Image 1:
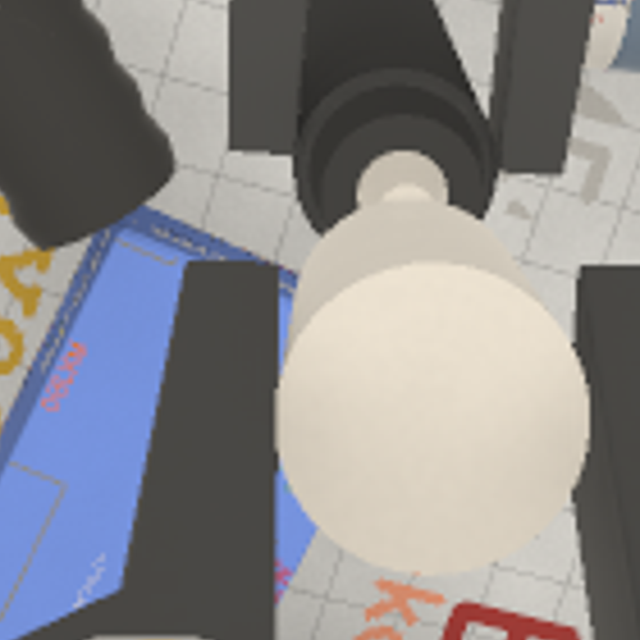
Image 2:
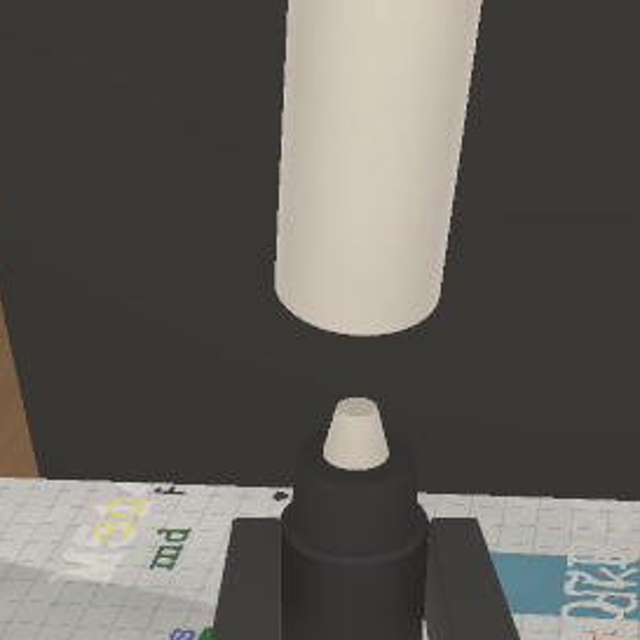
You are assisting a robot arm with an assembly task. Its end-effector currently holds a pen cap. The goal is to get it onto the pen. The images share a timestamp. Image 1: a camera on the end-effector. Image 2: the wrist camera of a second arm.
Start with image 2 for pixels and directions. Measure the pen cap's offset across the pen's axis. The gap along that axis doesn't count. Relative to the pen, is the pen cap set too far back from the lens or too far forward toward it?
Too far back from the lens, 5.0 mm.
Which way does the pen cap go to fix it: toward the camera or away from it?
Toward the camera, 5.0 mm.
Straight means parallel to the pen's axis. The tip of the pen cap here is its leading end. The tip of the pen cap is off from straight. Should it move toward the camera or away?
toward
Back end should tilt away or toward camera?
away
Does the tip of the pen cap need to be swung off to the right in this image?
Yes.
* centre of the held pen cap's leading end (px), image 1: x=409, y=314
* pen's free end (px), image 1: x=406, y=211
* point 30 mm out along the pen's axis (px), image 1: x=435, y=320
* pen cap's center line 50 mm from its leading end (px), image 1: x=430, y=411
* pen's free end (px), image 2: x=356, y=407
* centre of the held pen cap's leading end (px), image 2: x=356, y=288
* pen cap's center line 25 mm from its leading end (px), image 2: x=379, y=53
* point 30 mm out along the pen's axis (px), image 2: x=363, y=119
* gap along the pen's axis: 11.0 mm
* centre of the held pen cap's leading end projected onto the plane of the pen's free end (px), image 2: x=355, y=384
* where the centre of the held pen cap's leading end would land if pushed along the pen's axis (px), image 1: x=400, y=275
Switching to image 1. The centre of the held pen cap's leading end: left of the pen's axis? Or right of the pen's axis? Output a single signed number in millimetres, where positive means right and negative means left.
-0.4
